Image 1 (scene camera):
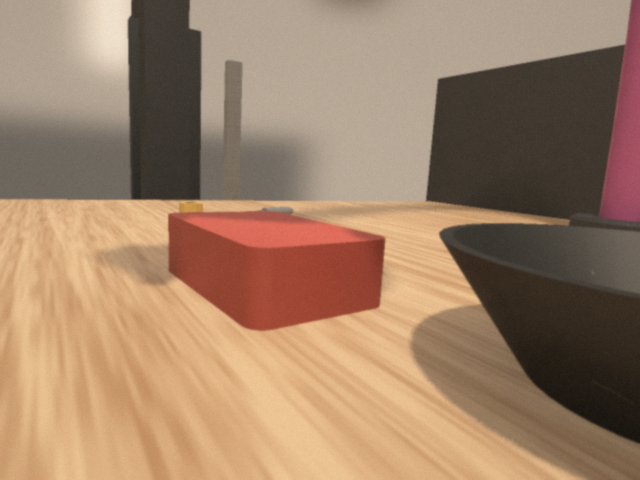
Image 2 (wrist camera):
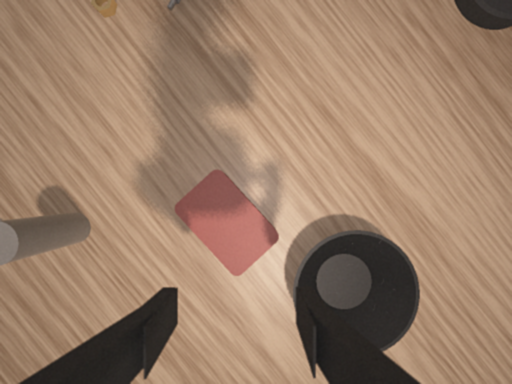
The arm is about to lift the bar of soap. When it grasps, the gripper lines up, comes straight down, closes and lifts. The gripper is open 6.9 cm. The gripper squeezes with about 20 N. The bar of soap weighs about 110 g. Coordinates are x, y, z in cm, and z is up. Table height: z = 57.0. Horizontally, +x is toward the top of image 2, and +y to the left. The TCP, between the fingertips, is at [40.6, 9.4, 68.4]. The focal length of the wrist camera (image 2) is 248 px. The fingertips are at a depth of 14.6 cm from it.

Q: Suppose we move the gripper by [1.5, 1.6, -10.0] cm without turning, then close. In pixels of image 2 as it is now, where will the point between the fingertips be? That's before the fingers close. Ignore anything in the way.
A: [227, 244]

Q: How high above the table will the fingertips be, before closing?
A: 1.4 cm

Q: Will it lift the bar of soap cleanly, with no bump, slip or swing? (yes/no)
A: no
